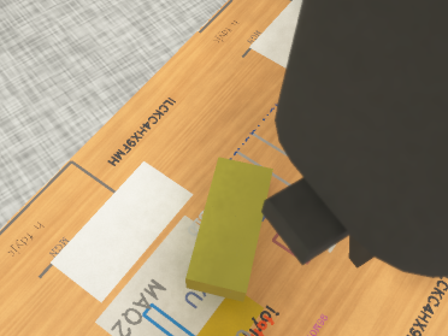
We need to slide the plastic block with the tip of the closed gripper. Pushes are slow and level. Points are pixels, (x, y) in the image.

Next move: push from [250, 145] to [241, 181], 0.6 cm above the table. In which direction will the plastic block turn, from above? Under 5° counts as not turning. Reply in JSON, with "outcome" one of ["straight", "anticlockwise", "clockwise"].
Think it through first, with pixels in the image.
In the image, it goes mostly down.
The center of mass is at [230, 227].
The push's line passes through the center of mass.
Pushing down, through the center of mass, slides it with almost no turn.
Answer: {"outcome": "straight"}
